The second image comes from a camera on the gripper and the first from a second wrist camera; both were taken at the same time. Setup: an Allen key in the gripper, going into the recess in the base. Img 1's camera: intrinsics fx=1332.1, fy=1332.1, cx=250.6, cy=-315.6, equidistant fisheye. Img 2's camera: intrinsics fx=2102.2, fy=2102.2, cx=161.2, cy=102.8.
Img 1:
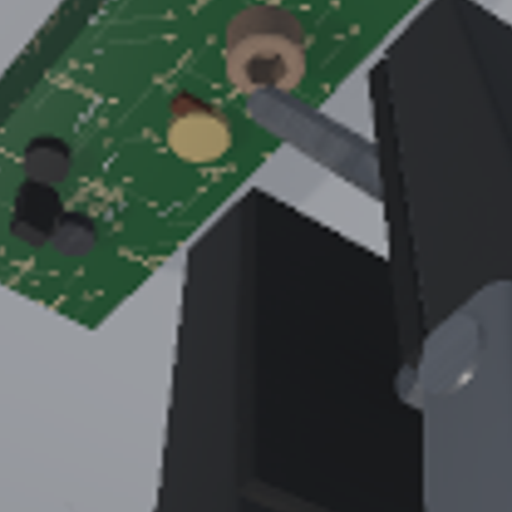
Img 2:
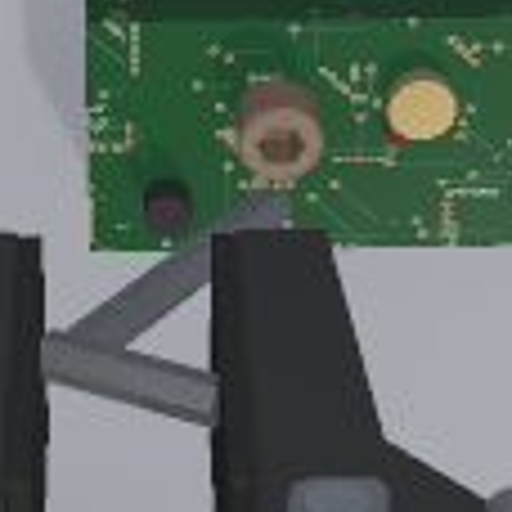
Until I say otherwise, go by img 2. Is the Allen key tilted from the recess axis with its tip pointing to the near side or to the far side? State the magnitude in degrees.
16° to the far side

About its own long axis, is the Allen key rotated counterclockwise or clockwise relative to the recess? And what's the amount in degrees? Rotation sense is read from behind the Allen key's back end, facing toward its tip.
Unclear from this view: probably between 21° clockwise and 9° counterclockwise. A closer look or another angle would help.

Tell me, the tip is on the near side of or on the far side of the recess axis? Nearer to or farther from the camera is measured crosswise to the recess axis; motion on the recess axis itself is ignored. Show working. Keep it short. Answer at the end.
Img 2: tip at (274, 204), recess at (280, 146)
Img 1: tip at (263, 102), recess at (265, 68)
Let g be the gap along the axis, d the offset away from img 2's camera, and s the offset to the right in img 2
s ≈ -1.4 mm
In img 2 it looks 5.6 mm out along the axis: 0.52 g + 0.85 d + 0.01 s = 5.6
In img 1 it looks 3.5 mm out along the axis: 0.58 g - 0.42 d + 0.7 s = 3.5
Solving: g = 8.7 mm, d = 1.3 mm
So: Far side

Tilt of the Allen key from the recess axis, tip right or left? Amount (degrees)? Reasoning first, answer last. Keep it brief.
Tip at (274, 204)
30 mm back along its center line: (127, 315)
If it were straight, that would be at (298, 394)
The difference has a component of 159.0 px left
At about 11.64 px/mm, that's 159.0 / 11.64 = 13.7 mm
Its back end leans asin(13.7 / 30) = 27° that way, so its tip points right
So: 27° right

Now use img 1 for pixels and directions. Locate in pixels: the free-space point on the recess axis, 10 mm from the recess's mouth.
(267, 125)

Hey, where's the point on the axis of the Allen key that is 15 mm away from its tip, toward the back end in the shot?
(337, 148)

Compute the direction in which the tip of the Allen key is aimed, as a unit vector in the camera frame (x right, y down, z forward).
[-0.45, -0.02, 0.89]

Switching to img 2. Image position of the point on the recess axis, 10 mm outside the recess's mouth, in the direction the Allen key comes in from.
(288, 199)

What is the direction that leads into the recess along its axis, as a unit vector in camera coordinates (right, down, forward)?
[-0.02, -0.50, 0.87]

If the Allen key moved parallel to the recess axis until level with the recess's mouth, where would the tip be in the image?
(268, 158)

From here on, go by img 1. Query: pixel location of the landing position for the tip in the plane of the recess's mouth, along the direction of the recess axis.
(261, 54)
